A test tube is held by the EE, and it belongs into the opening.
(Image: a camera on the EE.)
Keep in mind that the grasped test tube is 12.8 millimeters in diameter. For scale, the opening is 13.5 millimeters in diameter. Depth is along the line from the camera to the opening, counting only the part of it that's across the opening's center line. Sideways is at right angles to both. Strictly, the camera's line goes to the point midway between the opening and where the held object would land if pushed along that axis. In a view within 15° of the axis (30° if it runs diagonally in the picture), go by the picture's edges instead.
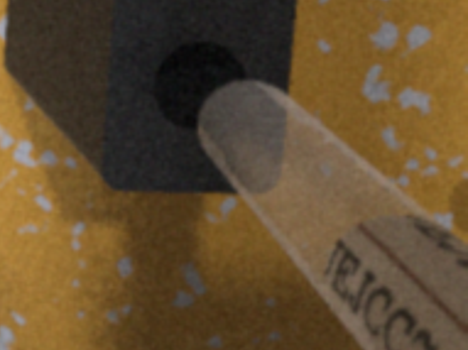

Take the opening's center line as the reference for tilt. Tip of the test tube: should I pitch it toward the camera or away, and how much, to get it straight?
Toward, 13°
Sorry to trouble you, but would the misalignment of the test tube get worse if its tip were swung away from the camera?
Yes
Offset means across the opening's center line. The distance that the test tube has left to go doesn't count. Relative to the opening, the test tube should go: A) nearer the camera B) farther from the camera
A
